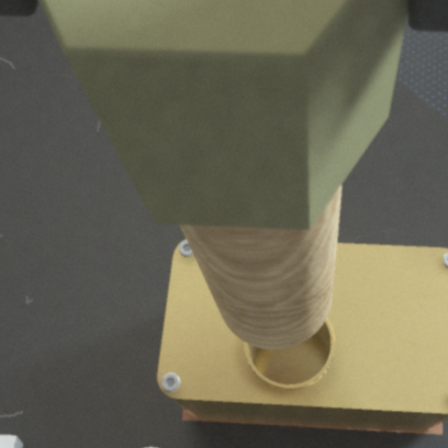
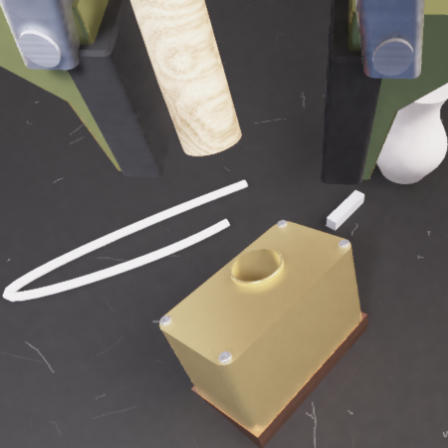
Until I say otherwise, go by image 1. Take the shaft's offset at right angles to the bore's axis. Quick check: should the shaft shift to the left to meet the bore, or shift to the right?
It should shift to the right.
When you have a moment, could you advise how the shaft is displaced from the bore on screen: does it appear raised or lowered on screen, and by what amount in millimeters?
Lowered, 4 mm
